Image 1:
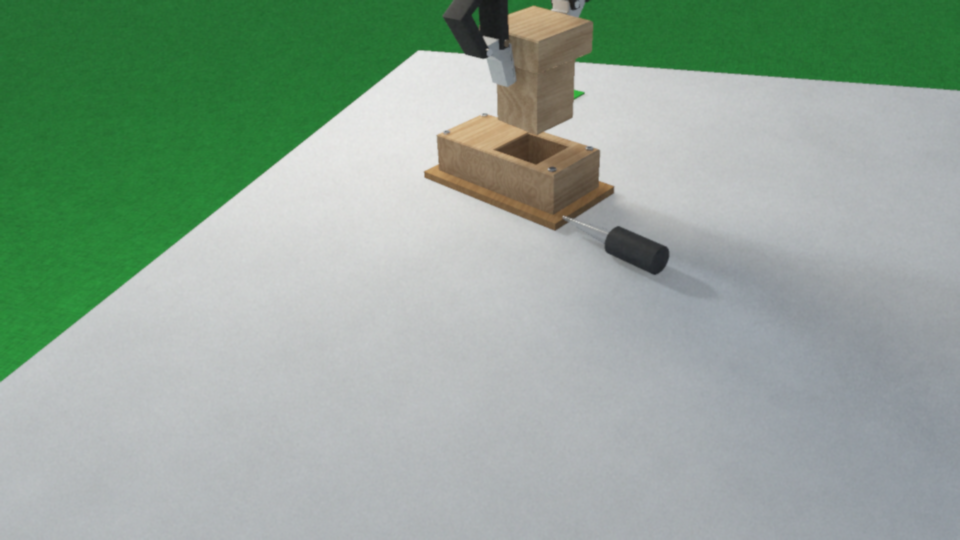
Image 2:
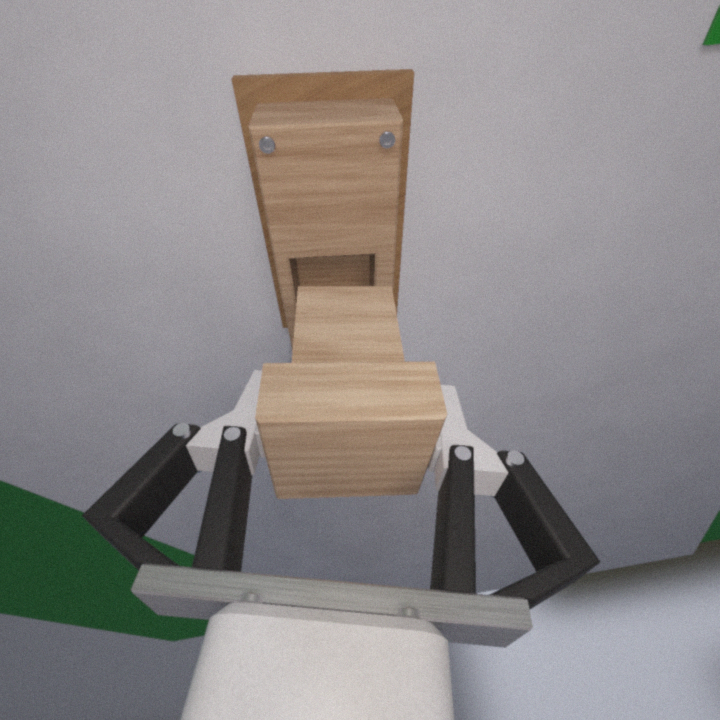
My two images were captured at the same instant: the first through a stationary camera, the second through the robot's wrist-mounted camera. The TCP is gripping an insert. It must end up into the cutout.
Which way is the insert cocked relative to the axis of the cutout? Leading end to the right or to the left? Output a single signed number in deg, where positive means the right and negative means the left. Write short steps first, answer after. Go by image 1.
Leading end at [535, 120]
50 mm back along its center line: [535, 48]
If it were straight, that would be at [535, 47]
The difference has a component of 0.4 px to the right
At about 1.54 px/mm, that's 0.4 / 1.54 = 0.3 mm
Its tail end leans asin(0.3 / 50) = 0° that way
Final answer: 0

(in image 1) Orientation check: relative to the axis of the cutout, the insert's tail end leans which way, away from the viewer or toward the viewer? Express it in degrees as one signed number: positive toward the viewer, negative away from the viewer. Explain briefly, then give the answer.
Leading end at [535, 120]
50 mm back along its center line: [535, 48]
If it were straight, that would be at [535, 47]
The difference has a component of 0.7 px toward the viewer
At about 0.48 px/mm, that's 0.7 / 0.48 = 1.5 mm
Its tail end leans asin(1.5 / 50) = 2° that way, so its leading end points away from the viewer
Final answer: 2

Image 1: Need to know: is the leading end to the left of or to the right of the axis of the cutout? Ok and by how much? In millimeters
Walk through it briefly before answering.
Leading end at [535, 120], cutout at [532, 147]
Gap along the axis ≈ 19.3 mm
Pushed straight in, it lands at [535, 145]
Its miss has a component of 3.0 px to the right
Scale that way ≈ 1.43 px/mm
Offset = 3.0 / 1.43 = 2.1 mm
Final answer: Right, 2.1 mm

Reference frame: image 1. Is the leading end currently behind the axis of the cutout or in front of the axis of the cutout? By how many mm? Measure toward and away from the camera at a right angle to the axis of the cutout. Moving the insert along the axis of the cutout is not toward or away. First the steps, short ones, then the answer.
Image 1: leading end at [535, 120], cutout at [532, 147]
Image 2: leading end at [344, 319], cutout at [334, 292]
Let g be the gap along the axis, d the offset away from image 1's camera, and s the offset to the right in image 1
s ≈ 2.1 mm
In image 1 it looks 18.7 mm out along the axis: 0.91 g + 0.42 d = 18.7
In image 2 it looks 11.5 mm out along the axis: 0.61 g - 0.52 d + 0.6 s = 11.5
Solving: g = 19.2 mm, d = 2.9 mm
Final answer: Behind, 2.9 mm

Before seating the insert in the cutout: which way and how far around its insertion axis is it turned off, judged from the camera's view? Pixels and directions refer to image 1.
clockwise 3°

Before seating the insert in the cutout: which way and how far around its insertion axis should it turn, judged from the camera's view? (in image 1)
counterclockwise 3°

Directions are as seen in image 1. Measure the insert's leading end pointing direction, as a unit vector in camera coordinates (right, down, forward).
[0.03, 0.82, 0.58]

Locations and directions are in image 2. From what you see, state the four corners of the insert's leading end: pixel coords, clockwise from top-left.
[301, 286], [388, 287], [380, 346], [305, 347]

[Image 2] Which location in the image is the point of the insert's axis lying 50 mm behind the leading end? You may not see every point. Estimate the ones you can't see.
[348, 418]

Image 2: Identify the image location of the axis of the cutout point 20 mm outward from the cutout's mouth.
[336, 321]

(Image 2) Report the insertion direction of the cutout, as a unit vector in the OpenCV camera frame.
[-0.07, -0.71, 0.70]

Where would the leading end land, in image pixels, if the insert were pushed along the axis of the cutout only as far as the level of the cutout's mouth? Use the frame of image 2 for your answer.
[342, 291]
